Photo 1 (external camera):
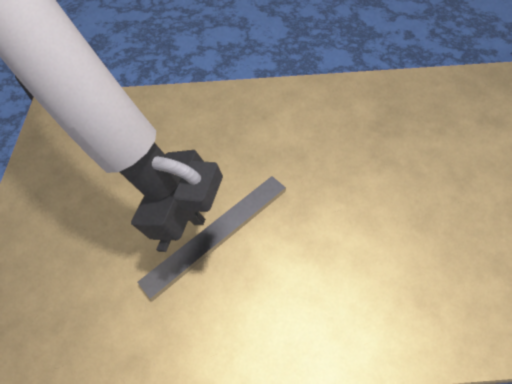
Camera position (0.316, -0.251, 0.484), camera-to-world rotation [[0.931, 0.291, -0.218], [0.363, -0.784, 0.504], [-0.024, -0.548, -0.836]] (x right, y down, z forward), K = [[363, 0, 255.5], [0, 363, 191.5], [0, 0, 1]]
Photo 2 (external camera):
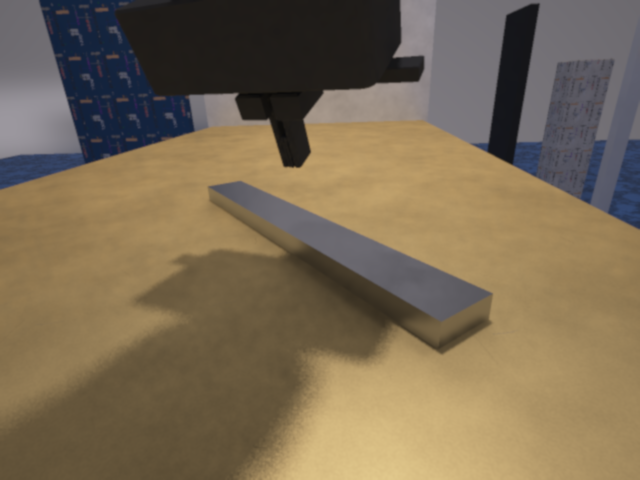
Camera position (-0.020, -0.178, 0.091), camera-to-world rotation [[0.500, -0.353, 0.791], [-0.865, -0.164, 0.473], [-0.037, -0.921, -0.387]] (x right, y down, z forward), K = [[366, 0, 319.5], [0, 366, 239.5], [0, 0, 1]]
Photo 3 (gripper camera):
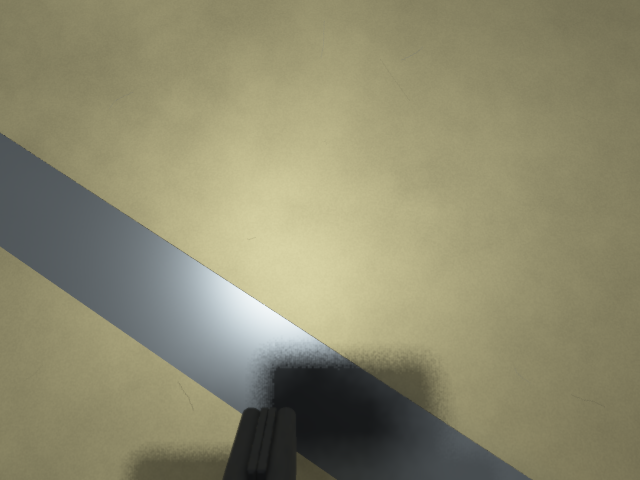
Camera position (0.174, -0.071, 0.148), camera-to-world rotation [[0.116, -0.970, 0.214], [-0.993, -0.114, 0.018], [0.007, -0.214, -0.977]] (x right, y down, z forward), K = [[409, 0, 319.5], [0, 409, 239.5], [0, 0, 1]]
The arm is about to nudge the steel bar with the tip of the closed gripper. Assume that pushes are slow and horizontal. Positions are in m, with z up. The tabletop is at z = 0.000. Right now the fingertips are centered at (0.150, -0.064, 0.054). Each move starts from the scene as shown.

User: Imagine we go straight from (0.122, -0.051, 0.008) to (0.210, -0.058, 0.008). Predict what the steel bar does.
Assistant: It slides, and turns counterclockwise by about 25° (seen from above).

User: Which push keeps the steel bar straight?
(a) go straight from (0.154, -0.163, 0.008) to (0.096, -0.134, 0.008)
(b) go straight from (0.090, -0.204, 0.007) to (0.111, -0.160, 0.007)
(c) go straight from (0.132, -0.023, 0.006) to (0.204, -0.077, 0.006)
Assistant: (b)

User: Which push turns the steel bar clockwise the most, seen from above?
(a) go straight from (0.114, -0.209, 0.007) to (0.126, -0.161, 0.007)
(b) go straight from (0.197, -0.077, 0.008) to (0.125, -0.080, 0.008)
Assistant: (b)

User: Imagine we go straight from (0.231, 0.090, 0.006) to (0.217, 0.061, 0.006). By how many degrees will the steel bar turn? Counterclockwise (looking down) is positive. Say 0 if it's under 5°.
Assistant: 0

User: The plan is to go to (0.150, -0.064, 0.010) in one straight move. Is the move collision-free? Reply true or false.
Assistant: false
